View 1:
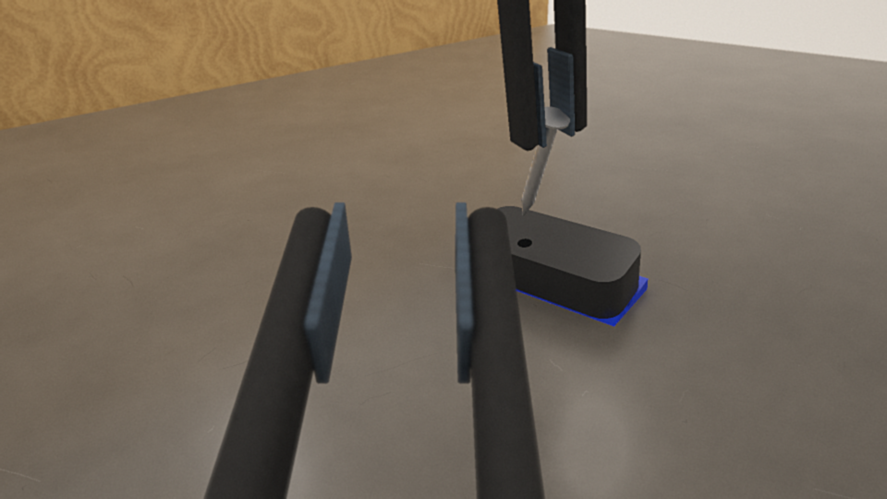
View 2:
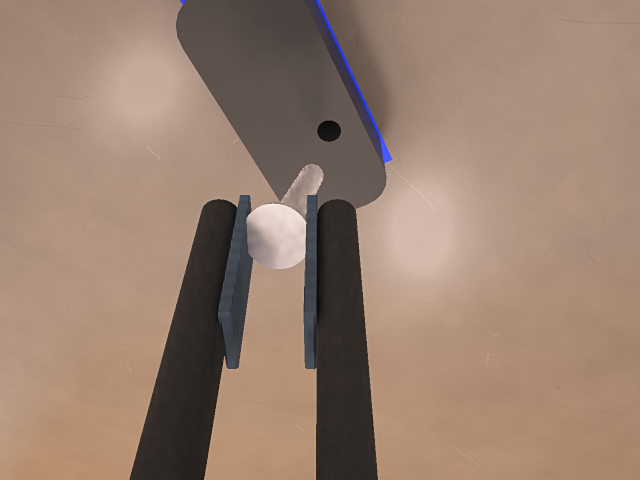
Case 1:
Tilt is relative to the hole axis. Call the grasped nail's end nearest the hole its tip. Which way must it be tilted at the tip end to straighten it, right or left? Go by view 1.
right
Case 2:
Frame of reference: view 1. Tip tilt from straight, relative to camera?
10.6° away from the camera.
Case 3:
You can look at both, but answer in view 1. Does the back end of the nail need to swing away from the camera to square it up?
Yes
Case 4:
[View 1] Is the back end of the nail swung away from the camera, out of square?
No
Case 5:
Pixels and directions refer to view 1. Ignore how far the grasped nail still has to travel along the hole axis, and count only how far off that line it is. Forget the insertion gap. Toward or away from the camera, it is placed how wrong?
Too far away from the camera
